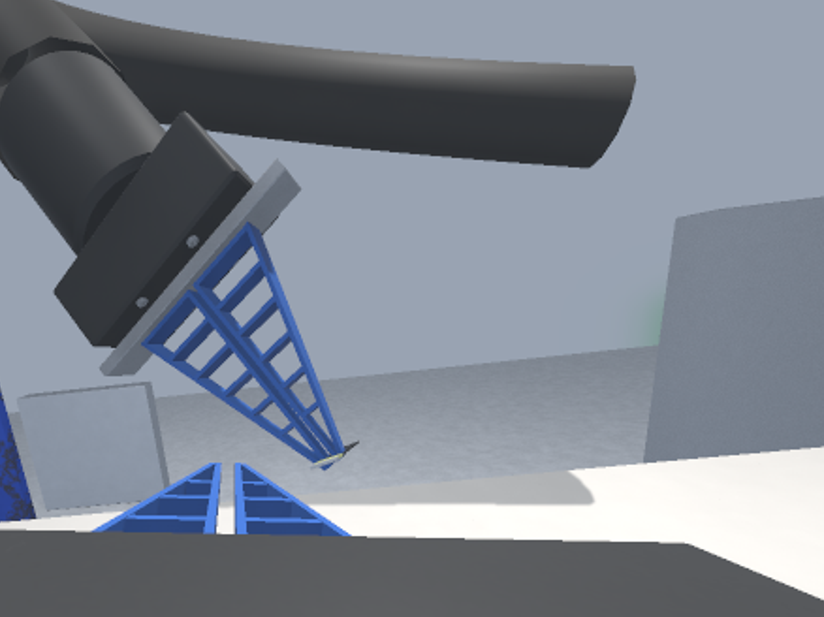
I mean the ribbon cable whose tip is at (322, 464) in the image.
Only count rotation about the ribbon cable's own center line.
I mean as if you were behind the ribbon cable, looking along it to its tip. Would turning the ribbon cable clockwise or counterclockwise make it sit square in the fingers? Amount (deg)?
17° clockwise
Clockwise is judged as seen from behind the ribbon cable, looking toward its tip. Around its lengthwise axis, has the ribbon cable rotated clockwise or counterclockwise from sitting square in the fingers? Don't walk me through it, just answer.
counterclockwise
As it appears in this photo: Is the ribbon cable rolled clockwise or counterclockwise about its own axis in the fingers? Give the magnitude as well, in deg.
17° clockwise
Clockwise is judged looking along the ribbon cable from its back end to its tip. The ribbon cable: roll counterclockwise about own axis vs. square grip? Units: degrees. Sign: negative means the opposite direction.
17
